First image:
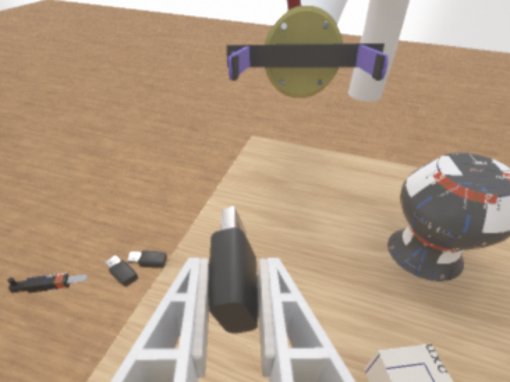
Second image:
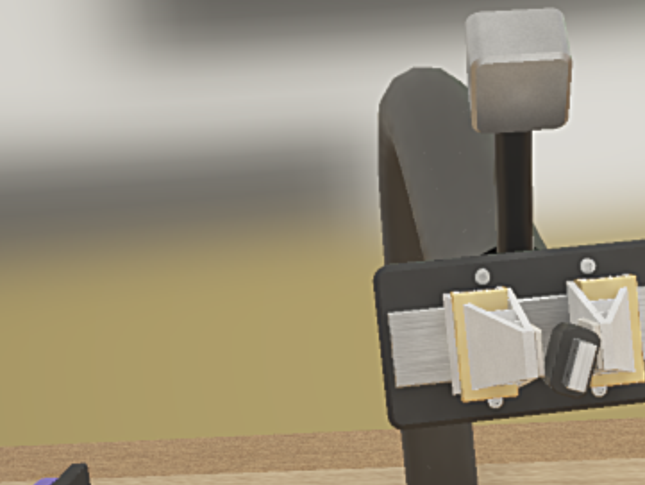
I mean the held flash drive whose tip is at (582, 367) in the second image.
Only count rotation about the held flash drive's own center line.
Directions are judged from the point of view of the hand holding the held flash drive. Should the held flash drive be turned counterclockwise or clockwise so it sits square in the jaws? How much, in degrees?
20 degrees clockwise
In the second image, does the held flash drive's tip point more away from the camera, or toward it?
toward
